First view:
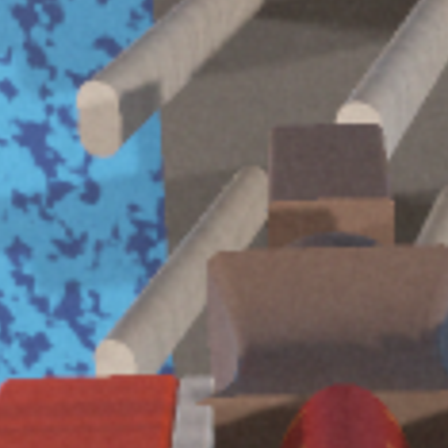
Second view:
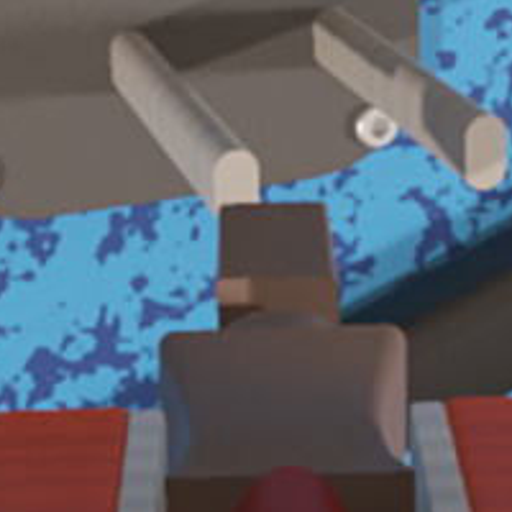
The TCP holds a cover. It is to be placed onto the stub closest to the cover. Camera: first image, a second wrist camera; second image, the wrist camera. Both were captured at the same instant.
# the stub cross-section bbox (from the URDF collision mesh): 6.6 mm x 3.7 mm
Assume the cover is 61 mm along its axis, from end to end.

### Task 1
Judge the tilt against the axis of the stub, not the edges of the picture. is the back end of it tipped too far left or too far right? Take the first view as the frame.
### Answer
right

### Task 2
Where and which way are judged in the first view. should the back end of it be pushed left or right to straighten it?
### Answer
left

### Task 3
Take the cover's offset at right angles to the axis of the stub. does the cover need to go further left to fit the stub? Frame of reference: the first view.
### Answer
yes

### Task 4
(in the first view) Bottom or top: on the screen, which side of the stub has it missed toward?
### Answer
top

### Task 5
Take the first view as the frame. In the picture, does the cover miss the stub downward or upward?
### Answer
It misses upward in the picture.

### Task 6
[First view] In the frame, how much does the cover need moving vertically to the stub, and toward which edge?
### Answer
1.4 mm, toward the bottom edge
